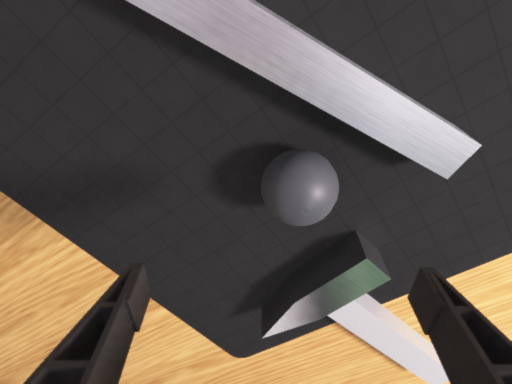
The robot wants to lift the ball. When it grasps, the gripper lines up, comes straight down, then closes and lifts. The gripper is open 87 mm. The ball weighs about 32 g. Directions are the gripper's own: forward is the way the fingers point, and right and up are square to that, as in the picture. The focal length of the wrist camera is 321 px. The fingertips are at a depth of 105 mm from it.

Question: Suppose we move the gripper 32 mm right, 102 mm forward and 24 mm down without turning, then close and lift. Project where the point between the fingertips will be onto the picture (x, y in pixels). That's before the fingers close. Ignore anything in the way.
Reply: (317, 180)

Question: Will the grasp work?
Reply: Yes

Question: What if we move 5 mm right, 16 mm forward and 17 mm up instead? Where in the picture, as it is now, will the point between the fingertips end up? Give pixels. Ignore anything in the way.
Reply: (297, 209)

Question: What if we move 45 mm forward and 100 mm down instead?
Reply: (266, 333)

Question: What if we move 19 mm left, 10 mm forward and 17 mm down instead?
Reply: (227, 290)

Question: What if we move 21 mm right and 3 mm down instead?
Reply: (342, 288)

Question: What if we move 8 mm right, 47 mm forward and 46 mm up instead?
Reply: (301, 98)

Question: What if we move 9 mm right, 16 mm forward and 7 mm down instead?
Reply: (301, 261)

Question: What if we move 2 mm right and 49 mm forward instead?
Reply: (278, 196)

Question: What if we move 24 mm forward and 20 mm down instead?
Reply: (274, 269)
